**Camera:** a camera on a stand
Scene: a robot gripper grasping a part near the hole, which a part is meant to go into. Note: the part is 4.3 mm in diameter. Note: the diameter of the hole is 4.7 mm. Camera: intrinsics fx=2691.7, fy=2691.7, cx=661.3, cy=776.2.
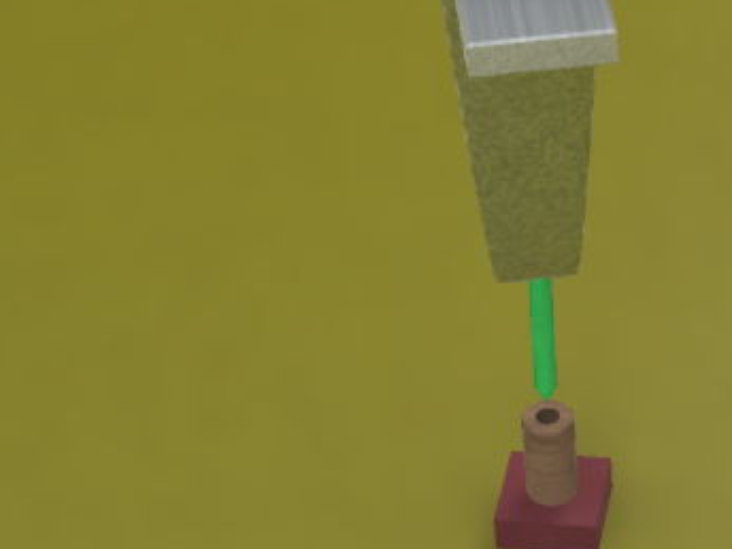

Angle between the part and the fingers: 14°
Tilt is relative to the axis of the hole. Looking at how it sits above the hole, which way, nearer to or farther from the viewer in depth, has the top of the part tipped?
Away from the viewer
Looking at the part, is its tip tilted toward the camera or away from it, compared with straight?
toward
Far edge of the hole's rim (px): (547, 408)
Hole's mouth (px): (547, 416)
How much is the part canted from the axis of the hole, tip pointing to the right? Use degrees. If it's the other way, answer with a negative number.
-1
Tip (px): (546, 398)
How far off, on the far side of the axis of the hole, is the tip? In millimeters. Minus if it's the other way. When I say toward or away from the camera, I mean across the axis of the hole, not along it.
0.1
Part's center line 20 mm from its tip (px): (541, 300)
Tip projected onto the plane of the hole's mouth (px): (547, 415)
